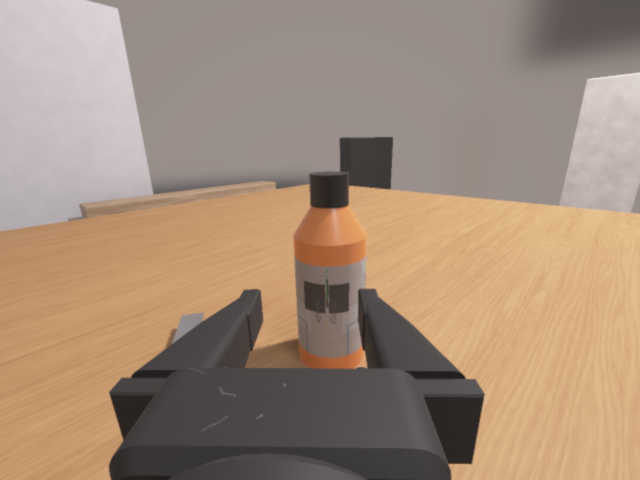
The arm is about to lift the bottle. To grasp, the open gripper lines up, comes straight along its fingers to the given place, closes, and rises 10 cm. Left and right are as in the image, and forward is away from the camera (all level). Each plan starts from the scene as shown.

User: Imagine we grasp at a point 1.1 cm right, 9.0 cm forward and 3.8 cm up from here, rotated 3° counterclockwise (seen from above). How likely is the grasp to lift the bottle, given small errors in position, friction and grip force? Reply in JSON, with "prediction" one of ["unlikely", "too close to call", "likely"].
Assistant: {"prediction": "too close to call"}

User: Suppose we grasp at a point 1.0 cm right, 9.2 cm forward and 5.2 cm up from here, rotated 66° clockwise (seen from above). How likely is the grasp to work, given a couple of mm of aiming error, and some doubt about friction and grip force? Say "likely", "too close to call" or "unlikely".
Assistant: likely

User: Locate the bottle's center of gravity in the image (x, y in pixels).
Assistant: (330, 284)

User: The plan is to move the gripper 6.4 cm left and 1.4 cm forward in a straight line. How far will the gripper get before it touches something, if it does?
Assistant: All the way

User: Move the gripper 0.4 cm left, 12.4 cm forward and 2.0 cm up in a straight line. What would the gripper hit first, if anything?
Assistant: The bottle
